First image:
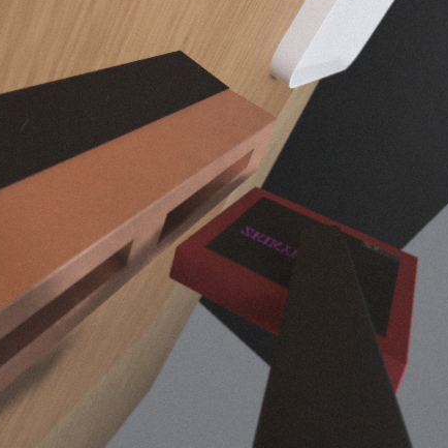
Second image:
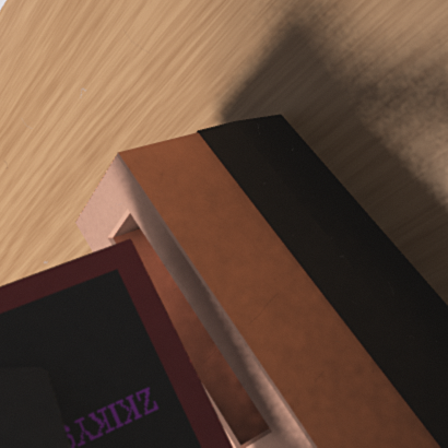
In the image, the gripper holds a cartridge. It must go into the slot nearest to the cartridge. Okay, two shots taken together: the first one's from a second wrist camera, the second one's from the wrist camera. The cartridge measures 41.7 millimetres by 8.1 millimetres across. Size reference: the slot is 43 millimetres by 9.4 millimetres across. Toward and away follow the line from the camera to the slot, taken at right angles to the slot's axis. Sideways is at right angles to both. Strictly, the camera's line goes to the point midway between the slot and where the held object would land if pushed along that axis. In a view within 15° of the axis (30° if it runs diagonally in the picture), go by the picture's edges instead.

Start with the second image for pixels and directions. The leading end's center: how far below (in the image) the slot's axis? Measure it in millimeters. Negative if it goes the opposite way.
5
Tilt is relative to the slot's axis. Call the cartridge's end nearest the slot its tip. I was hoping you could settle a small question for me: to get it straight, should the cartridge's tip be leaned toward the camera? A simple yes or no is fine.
No
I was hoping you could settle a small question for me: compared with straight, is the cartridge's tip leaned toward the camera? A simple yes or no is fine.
Yes
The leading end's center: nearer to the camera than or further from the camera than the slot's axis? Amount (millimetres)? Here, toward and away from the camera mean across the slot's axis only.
5 mm nearer
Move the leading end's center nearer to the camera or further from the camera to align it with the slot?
further
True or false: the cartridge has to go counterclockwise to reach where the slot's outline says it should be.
True.
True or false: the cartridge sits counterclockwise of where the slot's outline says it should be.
False.
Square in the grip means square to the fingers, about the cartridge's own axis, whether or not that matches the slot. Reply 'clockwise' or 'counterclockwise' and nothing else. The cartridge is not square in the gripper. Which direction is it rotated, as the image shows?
clockwise
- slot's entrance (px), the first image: x=215, y=187
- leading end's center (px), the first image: x=218, y=223
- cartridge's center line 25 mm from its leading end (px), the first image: x=299, y=262
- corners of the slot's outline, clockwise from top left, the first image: x=168, y=214, x=256, y=147, x=248, y=168, x=159, y=241
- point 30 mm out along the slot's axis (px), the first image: x=301, y=245
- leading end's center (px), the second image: x=179, y=358
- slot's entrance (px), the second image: x=179, y=322
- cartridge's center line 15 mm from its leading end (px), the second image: x=101, y=393
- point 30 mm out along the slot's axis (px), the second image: x=41, y=381
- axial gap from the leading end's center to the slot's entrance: 7 mm
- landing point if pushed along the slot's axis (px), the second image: x=211, y=344
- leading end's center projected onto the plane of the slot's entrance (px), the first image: x=197, y=209
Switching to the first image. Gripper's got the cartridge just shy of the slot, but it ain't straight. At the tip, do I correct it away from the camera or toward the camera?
Toward
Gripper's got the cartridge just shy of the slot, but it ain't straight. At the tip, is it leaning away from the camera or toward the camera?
Away
